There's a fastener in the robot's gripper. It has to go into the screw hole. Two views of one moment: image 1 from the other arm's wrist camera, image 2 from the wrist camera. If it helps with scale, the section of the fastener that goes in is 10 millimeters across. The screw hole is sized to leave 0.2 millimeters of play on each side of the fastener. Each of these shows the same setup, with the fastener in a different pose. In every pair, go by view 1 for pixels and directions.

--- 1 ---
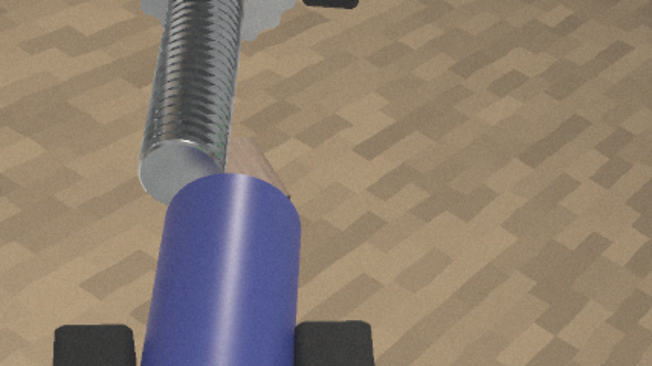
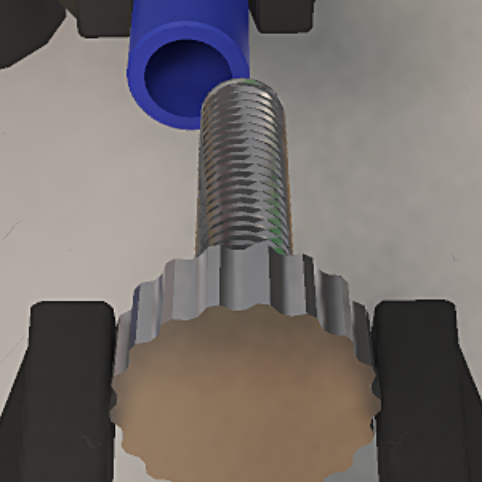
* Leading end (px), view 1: (180, 177)
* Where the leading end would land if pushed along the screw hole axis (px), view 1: (173, 221)

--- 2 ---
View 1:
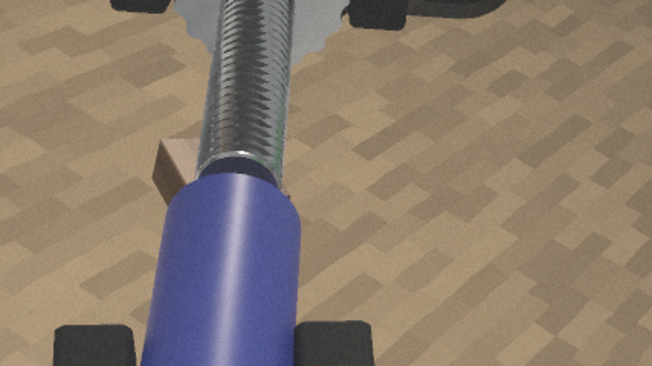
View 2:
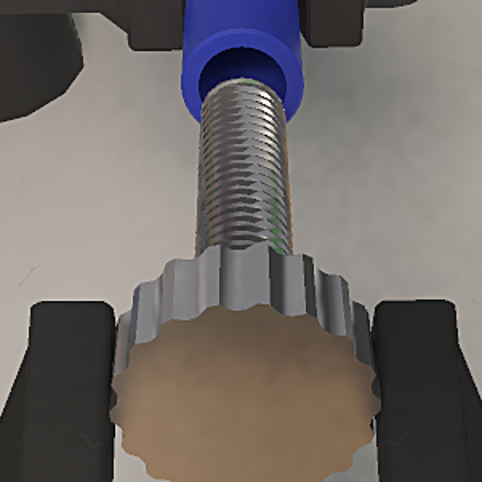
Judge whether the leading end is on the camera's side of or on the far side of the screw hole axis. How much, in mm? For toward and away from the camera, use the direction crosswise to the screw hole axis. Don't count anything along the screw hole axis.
0 mm
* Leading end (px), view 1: (237, 189)
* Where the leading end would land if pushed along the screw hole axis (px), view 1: (233, 226)

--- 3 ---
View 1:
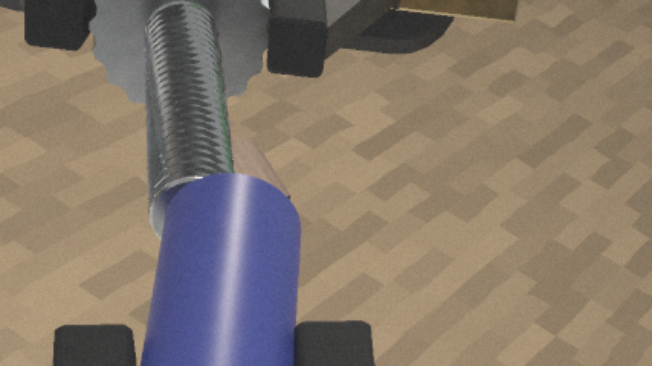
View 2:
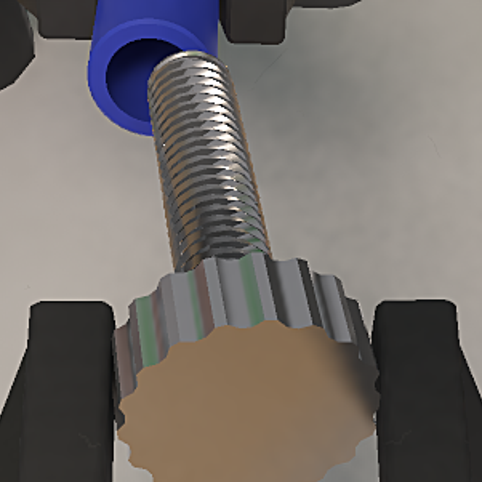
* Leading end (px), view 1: (194, 217)
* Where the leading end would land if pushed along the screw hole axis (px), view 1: (193, 222)

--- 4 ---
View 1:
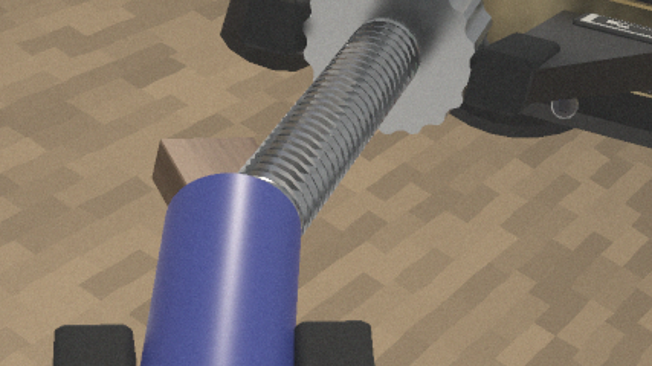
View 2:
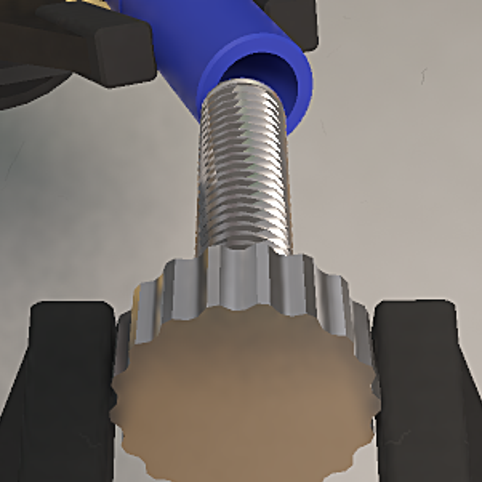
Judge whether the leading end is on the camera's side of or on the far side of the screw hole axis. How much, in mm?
Far side, 1 mm
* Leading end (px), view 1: (259, 217)
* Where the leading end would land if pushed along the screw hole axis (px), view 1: (258, 233)

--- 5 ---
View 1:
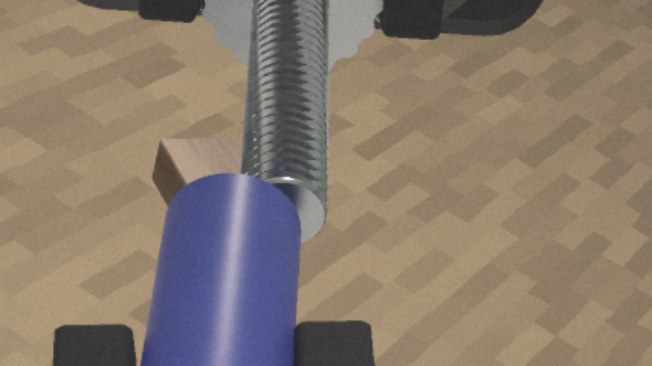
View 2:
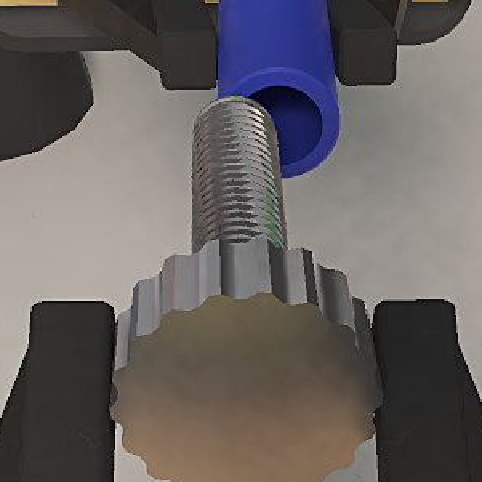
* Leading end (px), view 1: (282, 215)
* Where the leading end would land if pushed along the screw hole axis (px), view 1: (281, 227)

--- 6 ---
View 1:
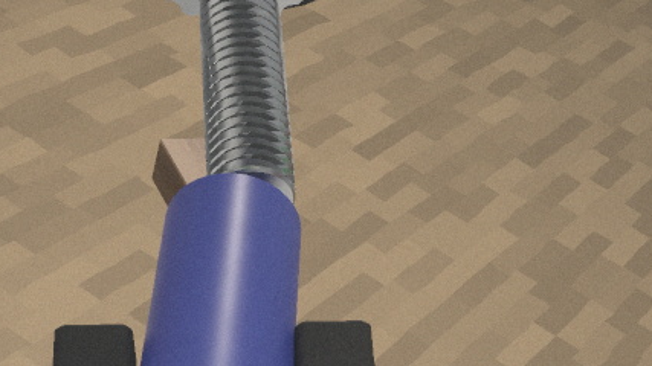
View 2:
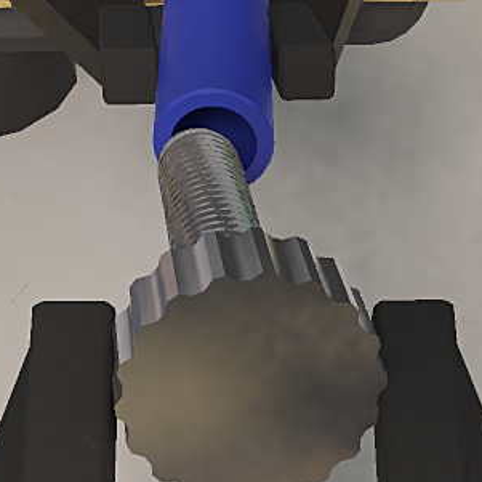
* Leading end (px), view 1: (252, 200)
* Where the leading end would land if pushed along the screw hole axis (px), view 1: (249, 227)
